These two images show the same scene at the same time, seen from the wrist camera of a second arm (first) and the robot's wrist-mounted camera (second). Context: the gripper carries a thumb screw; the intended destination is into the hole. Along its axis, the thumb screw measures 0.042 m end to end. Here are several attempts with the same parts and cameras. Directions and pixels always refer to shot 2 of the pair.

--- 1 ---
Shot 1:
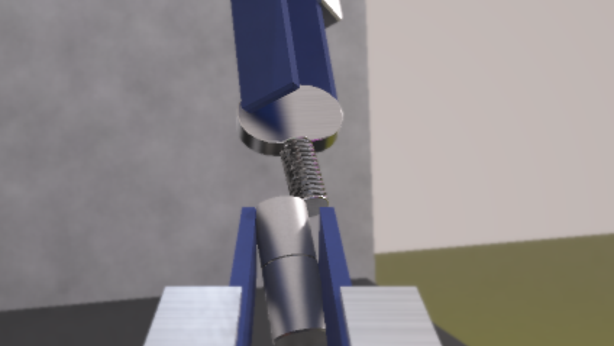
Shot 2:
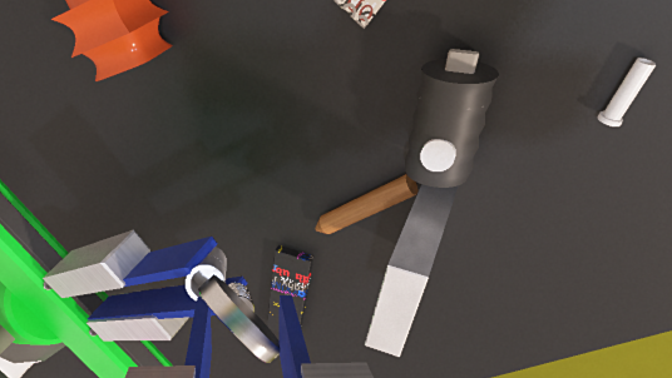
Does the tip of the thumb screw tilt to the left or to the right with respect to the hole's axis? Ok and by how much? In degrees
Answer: Left, 2 deg
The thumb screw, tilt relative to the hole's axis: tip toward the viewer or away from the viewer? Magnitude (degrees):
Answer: Away, 4 deg
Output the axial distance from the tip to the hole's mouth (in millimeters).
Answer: 3 mm

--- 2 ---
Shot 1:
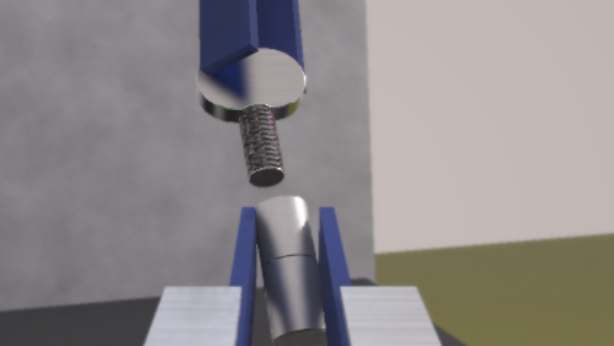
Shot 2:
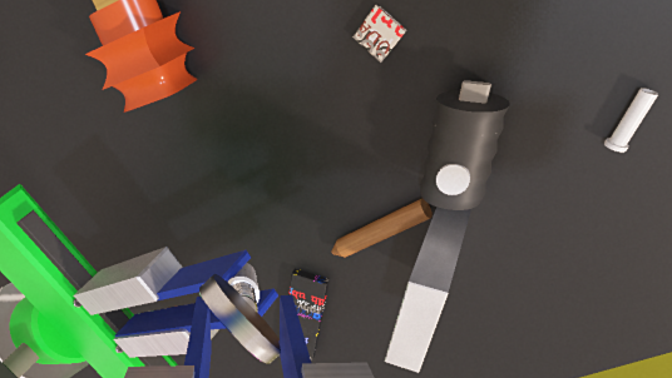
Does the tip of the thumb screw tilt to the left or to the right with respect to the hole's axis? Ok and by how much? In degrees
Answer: Right, 1 deg
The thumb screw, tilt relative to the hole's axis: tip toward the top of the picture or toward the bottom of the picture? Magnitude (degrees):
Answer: 0 deg
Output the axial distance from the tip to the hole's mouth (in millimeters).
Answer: 11 mm

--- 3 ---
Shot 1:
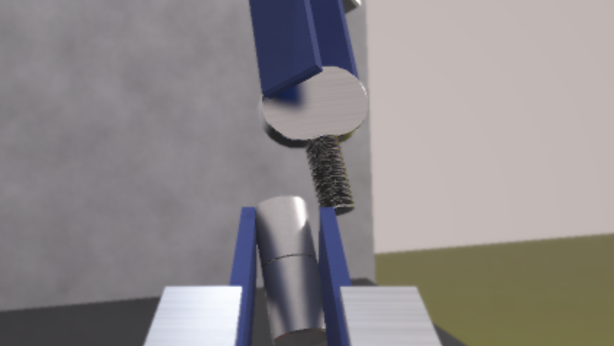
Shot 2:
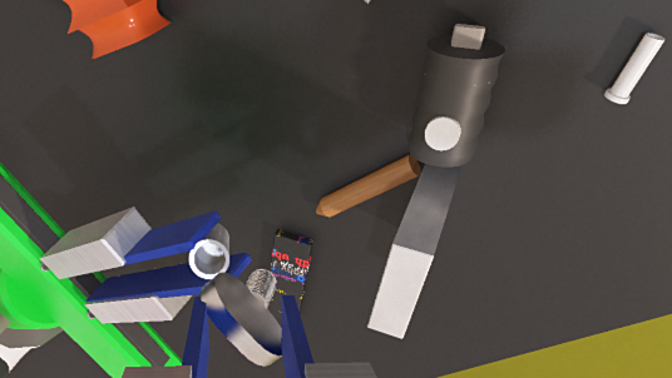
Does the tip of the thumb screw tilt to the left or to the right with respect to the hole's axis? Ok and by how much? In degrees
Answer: Right, 13 deg
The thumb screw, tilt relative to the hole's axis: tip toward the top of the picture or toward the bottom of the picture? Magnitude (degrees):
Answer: Up, 5 deg
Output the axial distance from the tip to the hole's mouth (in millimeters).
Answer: 3 mm

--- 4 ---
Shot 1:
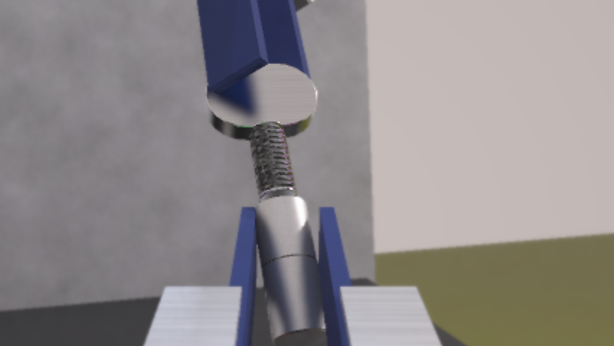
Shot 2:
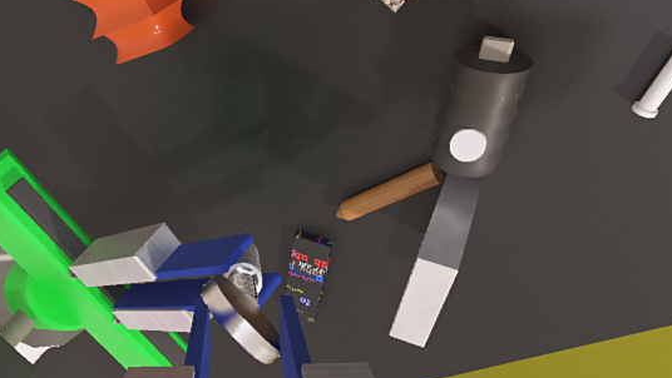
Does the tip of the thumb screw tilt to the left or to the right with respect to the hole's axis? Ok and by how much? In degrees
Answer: 0 deg
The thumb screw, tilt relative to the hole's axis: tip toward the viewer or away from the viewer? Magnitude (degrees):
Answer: 0 deg
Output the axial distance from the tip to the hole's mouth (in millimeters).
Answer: 3 mm

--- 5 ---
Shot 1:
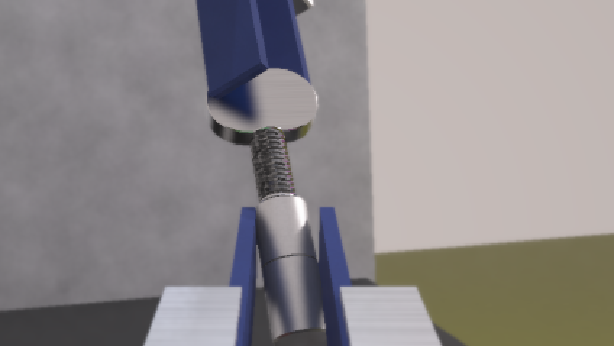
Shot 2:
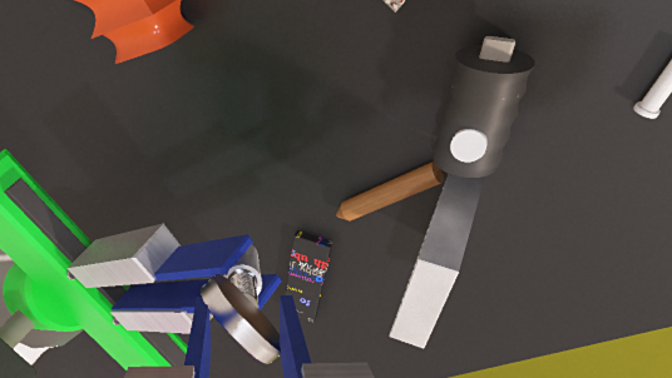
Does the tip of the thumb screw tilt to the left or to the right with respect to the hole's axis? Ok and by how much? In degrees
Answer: 0 deg
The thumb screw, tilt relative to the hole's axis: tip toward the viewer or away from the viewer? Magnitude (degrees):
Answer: 0 deg
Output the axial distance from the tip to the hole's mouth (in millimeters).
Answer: 2 mm

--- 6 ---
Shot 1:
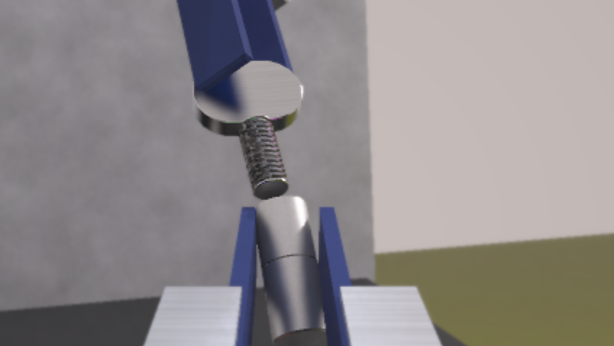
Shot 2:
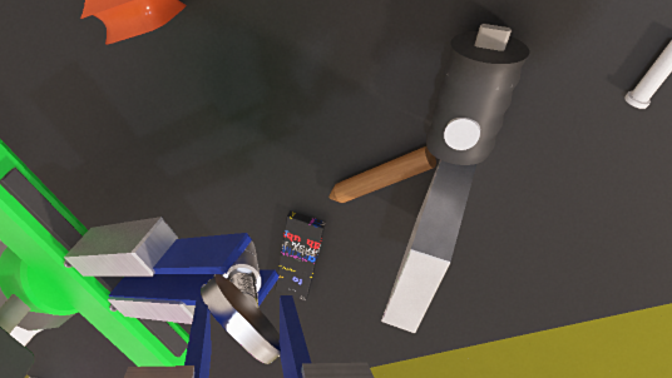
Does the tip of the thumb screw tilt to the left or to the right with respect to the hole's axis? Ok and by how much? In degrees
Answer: Right, 1 deg
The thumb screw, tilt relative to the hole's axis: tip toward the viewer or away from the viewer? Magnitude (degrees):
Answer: Away, 4 deg
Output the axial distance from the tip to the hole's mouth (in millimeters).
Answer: 6 mm
